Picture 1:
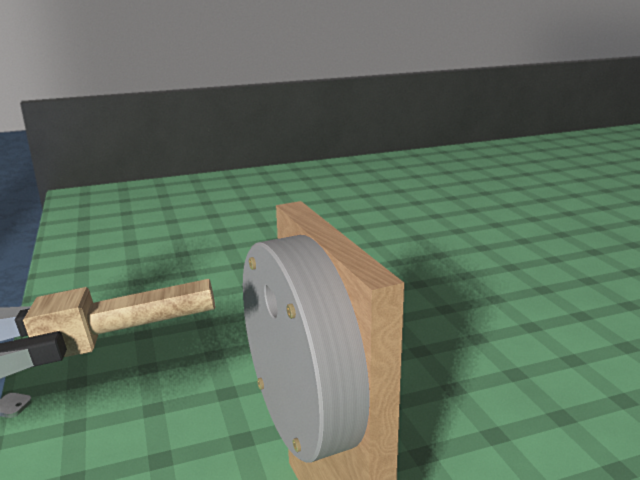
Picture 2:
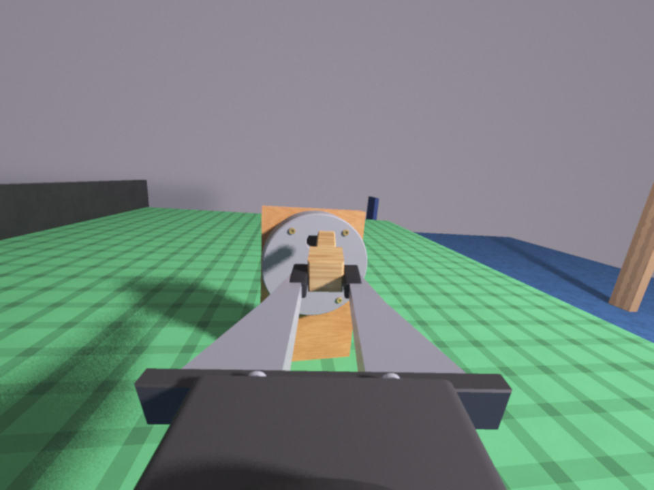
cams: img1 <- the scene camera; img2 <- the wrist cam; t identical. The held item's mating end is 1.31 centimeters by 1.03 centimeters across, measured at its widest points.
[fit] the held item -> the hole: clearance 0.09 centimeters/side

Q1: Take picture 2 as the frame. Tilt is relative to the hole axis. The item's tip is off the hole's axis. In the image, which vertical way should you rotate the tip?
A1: Down

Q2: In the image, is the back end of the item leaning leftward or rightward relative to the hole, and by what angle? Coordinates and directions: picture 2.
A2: Leftward, 13°

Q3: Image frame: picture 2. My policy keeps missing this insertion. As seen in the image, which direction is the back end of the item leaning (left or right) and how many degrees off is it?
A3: Left, 13 degrees

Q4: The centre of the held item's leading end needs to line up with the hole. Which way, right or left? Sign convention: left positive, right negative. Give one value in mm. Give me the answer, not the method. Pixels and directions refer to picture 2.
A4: 3.8

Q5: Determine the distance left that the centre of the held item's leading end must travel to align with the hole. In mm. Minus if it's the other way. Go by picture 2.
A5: 3.8

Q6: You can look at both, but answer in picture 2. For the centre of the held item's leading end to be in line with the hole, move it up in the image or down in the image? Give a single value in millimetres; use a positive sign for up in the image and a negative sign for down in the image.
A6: -10.4

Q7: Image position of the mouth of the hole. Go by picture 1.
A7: (270, 300)

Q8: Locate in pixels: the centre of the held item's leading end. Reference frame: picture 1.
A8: (212, 292)

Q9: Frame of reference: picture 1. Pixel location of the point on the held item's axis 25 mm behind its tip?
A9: (147, 306)

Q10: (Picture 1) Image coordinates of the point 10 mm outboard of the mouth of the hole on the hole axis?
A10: (247, 305)

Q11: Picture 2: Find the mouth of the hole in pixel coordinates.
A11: (315, 241)

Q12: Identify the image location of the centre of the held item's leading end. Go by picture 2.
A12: (326, 235)

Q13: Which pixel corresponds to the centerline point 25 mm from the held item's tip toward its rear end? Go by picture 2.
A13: (326, 247)

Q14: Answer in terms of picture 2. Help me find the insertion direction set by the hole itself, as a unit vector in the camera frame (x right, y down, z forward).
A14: [-0.23, -0.26, 0.94]

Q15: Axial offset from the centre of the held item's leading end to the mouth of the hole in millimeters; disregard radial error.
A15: 24.6 mm

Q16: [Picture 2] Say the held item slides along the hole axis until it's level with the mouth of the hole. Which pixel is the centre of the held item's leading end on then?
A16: (319, 228)

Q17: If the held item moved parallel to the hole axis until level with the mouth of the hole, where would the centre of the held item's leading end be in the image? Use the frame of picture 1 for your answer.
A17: (271, 279)
